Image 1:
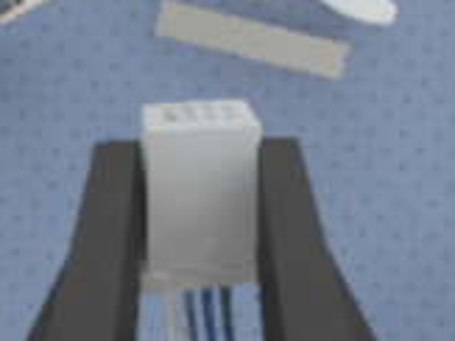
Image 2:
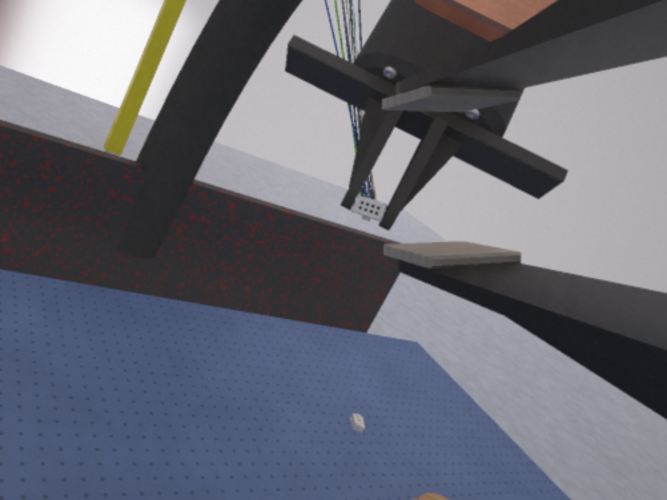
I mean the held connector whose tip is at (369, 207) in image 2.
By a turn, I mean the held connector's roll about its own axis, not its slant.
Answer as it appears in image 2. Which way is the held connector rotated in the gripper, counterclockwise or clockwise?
Counterclockwise
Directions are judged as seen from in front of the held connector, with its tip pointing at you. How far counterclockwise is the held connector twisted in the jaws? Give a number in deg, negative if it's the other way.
+9
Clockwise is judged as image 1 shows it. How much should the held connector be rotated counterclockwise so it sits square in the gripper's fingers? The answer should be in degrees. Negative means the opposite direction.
-9
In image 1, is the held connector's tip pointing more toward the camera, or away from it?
Toward
